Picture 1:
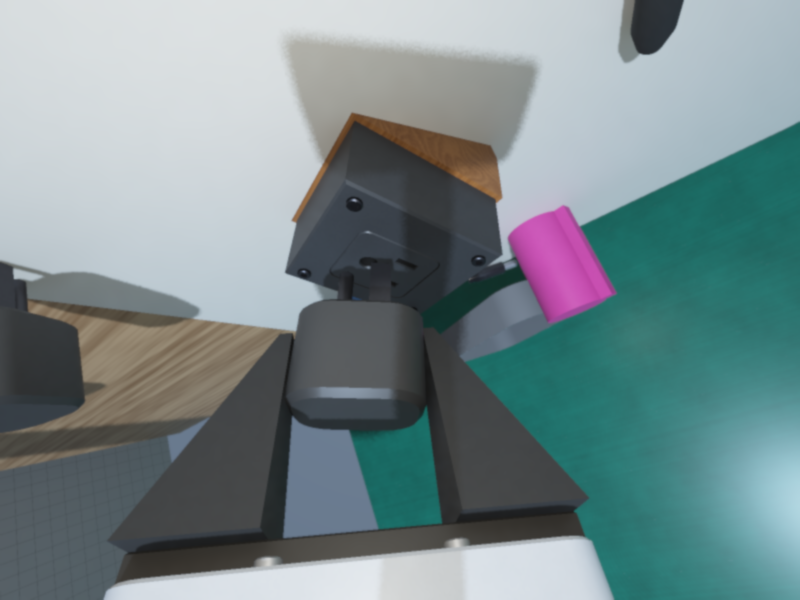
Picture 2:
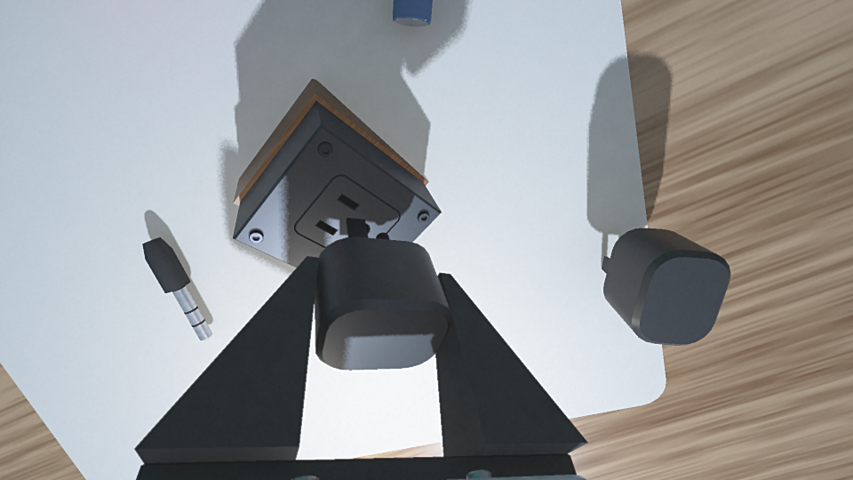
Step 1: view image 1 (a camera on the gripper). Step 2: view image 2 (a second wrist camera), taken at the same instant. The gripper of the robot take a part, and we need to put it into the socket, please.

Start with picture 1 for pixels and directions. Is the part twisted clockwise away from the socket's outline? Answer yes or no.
No

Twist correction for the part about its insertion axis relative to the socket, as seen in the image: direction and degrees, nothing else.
clockwise 28°

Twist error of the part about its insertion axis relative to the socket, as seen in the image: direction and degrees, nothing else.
counterclockwise 28°

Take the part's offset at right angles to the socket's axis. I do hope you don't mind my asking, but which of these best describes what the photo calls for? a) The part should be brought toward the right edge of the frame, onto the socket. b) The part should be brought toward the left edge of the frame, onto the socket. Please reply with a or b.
a

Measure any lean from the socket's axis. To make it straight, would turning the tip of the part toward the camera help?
Yes

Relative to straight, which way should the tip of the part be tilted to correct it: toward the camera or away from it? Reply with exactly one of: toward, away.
toward

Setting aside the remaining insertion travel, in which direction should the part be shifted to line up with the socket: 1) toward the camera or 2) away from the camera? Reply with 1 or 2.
2

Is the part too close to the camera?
Yes.

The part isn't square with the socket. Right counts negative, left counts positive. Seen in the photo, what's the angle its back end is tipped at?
-2°

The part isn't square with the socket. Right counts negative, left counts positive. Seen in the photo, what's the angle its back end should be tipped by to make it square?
2°

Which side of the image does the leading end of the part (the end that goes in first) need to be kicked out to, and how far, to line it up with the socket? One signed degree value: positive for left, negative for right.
-2°
